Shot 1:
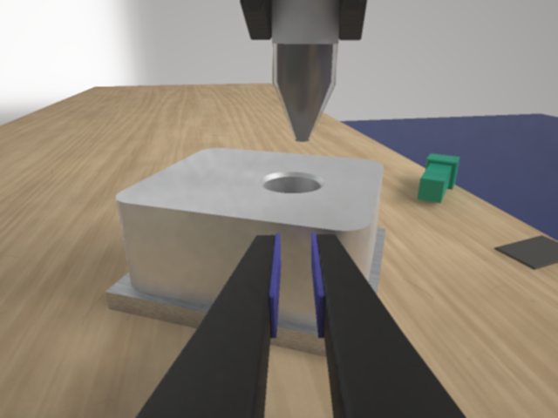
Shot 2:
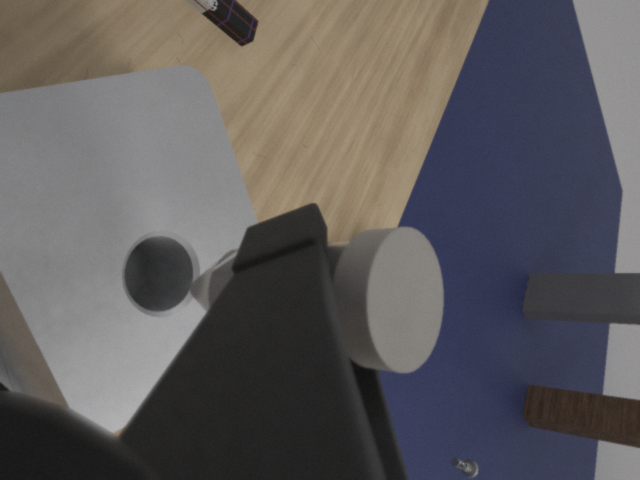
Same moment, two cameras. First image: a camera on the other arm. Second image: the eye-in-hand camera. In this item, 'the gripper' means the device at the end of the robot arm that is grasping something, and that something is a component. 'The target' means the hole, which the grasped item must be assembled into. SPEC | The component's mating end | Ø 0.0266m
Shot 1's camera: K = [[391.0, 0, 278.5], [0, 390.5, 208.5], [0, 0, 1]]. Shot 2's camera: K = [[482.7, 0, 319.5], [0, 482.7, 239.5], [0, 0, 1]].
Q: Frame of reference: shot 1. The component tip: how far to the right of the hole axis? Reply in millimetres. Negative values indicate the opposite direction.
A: 4.4

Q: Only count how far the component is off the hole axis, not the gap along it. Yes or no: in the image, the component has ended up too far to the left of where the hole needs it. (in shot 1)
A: No

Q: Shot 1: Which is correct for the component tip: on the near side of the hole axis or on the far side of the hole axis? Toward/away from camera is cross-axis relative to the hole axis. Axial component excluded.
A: Near side

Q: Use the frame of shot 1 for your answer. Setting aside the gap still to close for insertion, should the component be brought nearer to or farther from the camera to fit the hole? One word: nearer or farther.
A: farther
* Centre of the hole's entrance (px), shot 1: [291, 181]
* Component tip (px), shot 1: [302, 140]
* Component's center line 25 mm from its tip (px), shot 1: [303, 81]
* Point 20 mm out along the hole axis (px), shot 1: [292, 139]
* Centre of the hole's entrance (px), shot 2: [163, 273]
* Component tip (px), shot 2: [198, 289]
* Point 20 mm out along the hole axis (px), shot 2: [196, 273]
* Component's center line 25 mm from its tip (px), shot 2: [247, 291]
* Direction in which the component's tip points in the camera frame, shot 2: [-0.75, 0.04, 0.66]
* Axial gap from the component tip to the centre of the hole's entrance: 20.6 mm
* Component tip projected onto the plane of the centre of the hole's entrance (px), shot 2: [164, 288]
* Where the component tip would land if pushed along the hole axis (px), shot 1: [301, 184]

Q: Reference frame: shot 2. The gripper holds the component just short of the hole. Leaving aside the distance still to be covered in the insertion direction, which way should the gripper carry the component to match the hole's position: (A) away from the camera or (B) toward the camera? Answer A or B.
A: B

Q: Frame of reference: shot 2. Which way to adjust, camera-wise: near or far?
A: Near.
